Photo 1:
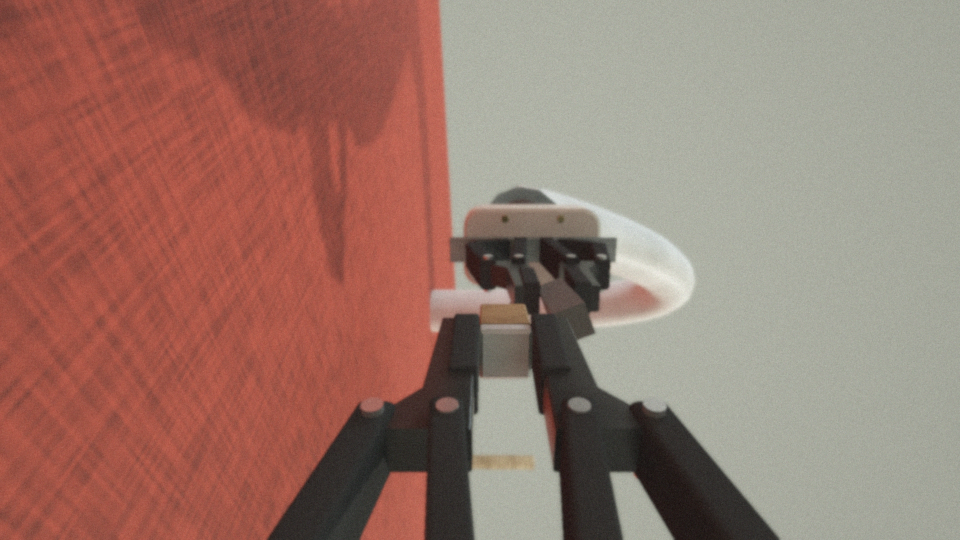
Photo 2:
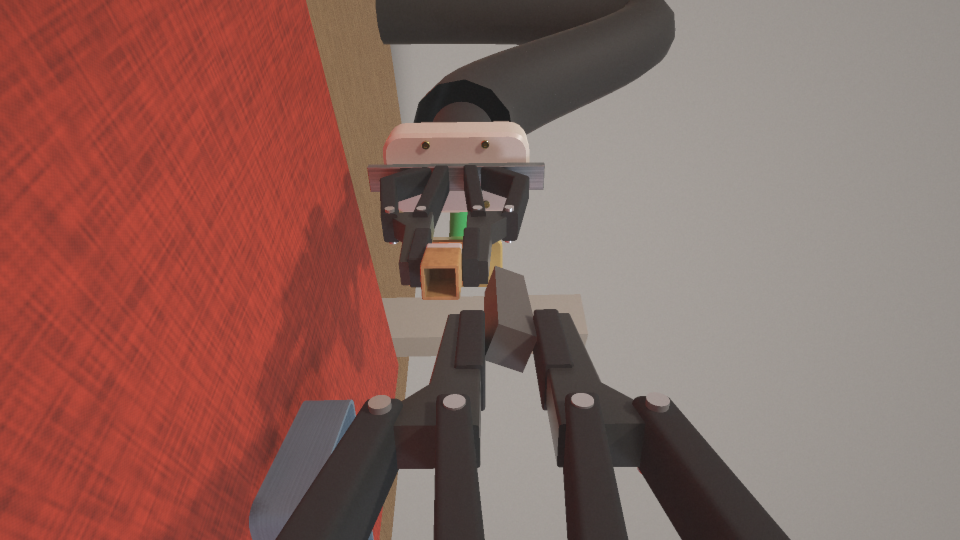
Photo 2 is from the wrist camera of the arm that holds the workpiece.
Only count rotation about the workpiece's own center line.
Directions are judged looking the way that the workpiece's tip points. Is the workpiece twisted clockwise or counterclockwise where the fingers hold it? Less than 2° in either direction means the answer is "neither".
clockwise
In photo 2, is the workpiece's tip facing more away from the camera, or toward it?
away
